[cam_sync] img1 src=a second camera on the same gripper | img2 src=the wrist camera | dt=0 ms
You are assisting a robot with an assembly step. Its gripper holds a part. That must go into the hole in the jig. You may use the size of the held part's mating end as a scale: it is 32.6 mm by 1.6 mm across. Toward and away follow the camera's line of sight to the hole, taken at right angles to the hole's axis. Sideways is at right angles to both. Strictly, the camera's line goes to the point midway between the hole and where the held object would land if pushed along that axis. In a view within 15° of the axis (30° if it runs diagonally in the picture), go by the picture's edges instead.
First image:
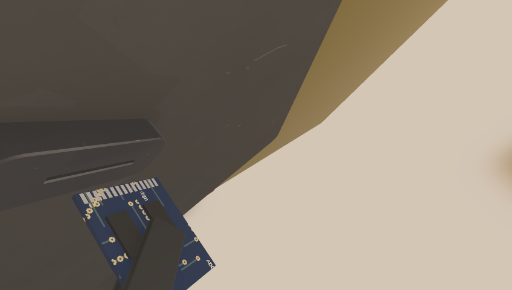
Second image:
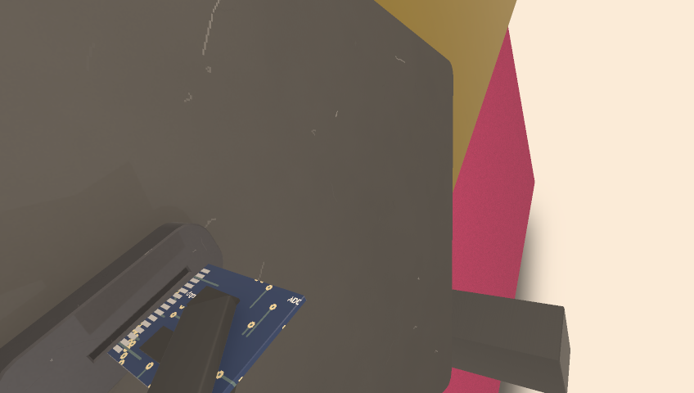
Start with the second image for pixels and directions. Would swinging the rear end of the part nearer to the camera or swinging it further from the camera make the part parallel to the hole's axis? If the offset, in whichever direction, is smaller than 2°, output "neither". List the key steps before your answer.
Leading end at [163, 305]
30 mm back along its center line: [228, 339]
If it were straight, that would be at [233, 328]
The difference has a component of 0.6 px nearer to the camera
At about 3.3 px/mm, that's 0.6 / 3.3 = 0.2 mm
Its rear end leans asin(0.2 / 30) = 0° that way
Answer: neither

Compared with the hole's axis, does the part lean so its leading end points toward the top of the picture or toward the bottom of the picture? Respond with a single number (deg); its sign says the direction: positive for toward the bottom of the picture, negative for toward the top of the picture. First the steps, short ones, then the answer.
Leading end at [163, 305]
30 mm back along its center line: [228, 339]
If it were straight, that would be at [233, 328]
The difference has a component of 12.0 px toward the bottom of the picture
At about 4.8 px/mm, that's 12.0 / 4.8 = 2.5 mm
Its rear end leans asin(2.5 / 30) = 5° that way, so its leading end points toward the top of the picture
Answer: -5
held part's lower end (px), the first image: [120, 185]
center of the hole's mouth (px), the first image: [97, 169]
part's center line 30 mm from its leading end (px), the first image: [167, 260]
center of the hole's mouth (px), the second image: [145, 309]
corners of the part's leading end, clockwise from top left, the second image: [106, 352], [208, 263], [210, 267], [110, 356]
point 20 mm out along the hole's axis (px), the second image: [184, 323]
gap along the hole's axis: 9.2 mm
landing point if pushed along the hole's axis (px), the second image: [146, 300]
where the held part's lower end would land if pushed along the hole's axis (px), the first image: [105, 165]

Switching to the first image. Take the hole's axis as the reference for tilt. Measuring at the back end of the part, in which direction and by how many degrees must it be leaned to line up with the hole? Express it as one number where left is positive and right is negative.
-4°

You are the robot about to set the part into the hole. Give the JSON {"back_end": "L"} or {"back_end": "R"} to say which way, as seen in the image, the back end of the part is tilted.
{"back_end": "L"}
